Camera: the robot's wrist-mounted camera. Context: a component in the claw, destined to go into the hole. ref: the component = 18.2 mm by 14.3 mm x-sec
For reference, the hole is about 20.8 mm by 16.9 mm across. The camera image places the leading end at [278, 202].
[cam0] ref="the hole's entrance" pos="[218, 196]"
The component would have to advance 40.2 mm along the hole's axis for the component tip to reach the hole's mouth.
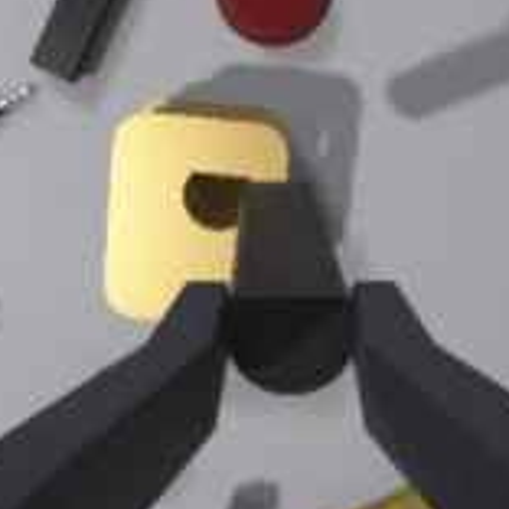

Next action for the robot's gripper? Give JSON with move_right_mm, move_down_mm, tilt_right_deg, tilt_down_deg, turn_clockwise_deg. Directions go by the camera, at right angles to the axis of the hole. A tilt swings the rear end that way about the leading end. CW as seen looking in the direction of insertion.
{"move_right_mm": -17.6, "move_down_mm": 6.1, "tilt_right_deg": -1, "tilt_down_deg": 1, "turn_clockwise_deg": 6}

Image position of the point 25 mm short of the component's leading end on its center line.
[280, 223]

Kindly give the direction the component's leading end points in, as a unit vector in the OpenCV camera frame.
[-0.03, -0.27, 0.96]

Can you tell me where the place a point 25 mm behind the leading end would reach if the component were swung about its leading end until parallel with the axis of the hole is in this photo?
[278, 224]

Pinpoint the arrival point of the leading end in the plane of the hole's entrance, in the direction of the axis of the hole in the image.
[279, 174]
